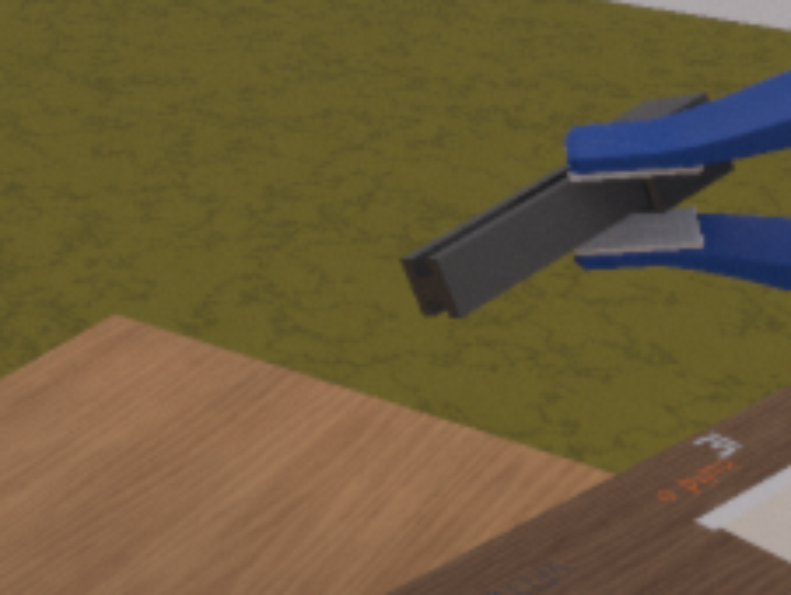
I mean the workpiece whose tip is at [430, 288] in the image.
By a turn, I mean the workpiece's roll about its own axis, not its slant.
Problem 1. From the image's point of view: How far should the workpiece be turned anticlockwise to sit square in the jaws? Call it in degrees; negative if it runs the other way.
-22.7
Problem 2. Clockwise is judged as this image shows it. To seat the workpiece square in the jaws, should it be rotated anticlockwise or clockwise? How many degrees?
Clockwise, 22.7 degrees
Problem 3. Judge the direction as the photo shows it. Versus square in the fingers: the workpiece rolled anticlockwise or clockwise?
Anticlockwise
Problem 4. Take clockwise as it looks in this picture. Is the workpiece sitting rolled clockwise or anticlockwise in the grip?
Anticlockwise
